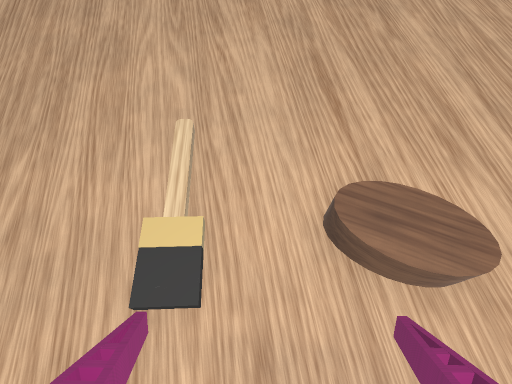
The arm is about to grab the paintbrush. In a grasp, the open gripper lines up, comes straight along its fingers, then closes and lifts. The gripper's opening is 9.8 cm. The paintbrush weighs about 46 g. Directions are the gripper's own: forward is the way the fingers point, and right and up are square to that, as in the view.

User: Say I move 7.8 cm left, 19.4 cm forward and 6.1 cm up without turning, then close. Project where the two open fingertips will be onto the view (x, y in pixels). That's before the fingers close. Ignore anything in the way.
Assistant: [133, 129] and [232, 132]

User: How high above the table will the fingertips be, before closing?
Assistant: 1.7 cm

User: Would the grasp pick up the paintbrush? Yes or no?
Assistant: No
